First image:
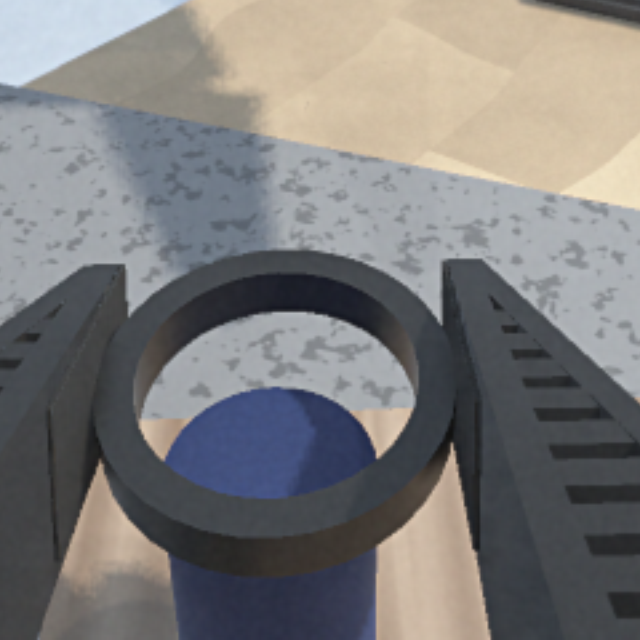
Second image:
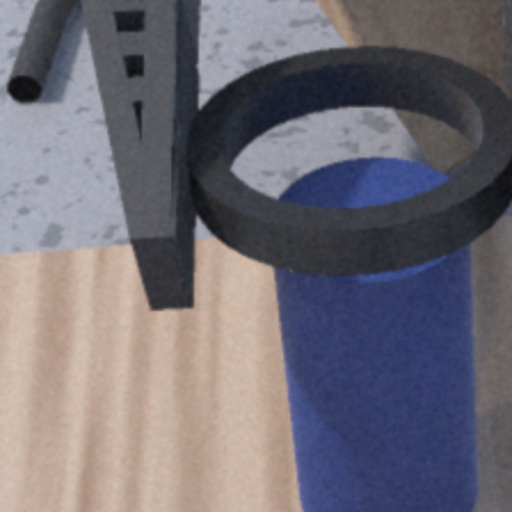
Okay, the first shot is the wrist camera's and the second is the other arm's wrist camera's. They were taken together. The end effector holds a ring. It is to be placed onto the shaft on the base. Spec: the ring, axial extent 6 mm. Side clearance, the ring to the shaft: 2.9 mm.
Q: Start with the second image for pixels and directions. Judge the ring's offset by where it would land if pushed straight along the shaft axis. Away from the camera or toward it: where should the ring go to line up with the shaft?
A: Away from it

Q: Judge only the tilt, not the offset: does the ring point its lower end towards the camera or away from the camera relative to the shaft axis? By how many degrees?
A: towards, 2.4°
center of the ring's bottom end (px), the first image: [279, 413]
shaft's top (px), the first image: [270, 470]
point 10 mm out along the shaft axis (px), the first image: [266, 404]
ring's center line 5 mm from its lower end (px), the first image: [277, 380]
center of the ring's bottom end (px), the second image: [355, 176]
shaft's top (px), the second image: [369, 217]
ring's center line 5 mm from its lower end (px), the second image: [352, 140]
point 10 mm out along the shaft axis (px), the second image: [364, 147]
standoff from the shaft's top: 7 mm
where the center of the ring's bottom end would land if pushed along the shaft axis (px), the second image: [359, 225]
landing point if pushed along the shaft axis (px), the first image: [281, 459]
